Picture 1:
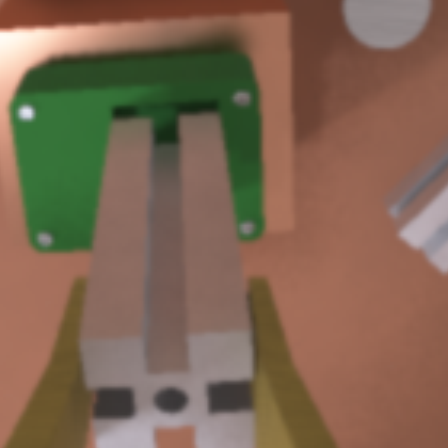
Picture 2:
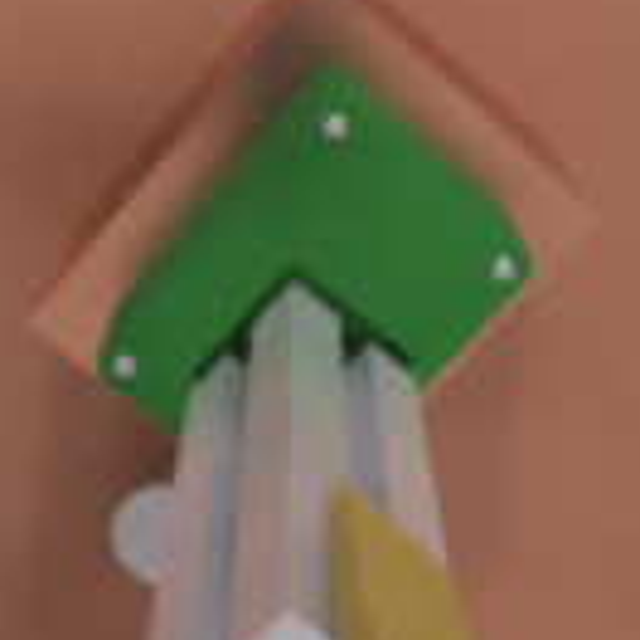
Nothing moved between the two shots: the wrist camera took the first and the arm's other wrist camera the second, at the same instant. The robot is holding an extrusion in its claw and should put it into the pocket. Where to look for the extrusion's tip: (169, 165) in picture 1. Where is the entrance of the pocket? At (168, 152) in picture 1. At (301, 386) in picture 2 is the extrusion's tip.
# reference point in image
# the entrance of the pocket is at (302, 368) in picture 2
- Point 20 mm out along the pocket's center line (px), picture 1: (168, 182)
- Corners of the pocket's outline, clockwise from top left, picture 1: (110, 106), (219, 99), (224, 196), (120, 202)
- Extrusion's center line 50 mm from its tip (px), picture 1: (169, 256)
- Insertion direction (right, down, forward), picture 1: [0.00, -0.34, 0.94]
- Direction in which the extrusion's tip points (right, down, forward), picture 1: [-0.01, -0.34, 0.94]
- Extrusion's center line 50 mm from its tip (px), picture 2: (301, 528)
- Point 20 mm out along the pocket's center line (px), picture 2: (303, 415)
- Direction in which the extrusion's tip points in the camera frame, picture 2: [0.00, -0.35, 0.94]
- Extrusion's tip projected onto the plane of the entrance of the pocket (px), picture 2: (301, 368)
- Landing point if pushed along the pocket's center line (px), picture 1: (169, 153)

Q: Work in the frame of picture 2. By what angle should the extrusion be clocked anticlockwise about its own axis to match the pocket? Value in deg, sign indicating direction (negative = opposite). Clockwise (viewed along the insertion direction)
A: 0

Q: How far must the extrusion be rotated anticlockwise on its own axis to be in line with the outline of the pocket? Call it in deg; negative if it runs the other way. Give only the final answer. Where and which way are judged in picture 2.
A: 0

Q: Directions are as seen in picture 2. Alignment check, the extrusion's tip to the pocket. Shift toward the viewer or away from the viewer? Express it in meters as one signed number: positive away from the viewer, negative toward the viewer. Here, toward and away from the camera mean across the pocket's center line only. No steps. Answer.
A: 0.0001

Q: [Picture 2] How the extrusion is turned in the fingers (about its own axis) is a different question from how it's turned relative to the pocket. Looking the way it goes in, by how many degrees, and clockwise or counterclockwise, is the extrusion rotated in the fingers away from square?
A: It's rotated 4° counterclockwise away from square.

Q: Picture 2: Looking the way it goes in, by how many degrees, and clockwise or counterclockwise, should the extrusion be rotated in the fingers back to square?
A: It should be rotated 4° clockwise back to square.
